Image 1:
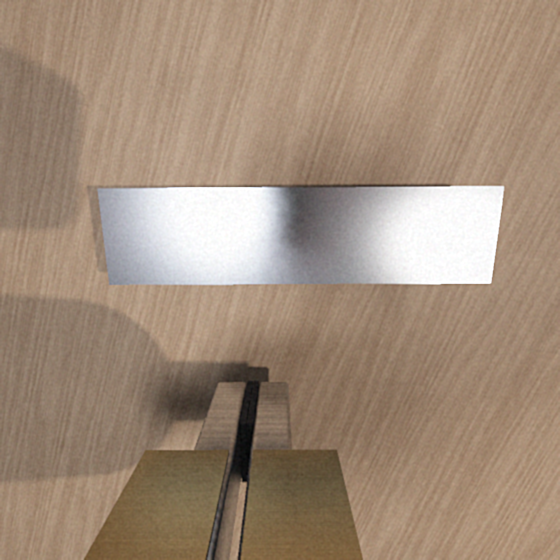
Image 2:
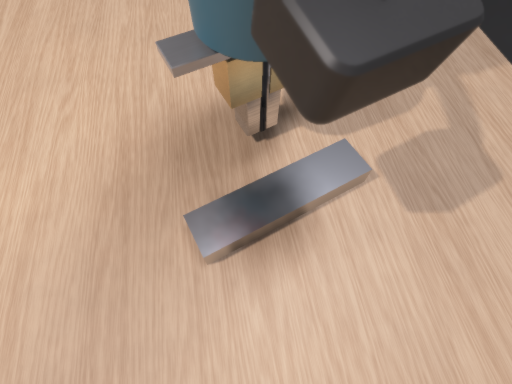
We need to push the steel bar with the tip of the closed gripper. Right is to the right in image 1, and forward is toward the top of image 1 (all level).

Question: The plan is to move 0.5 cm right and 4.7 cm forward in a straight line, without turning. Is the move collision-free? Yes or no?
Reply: No
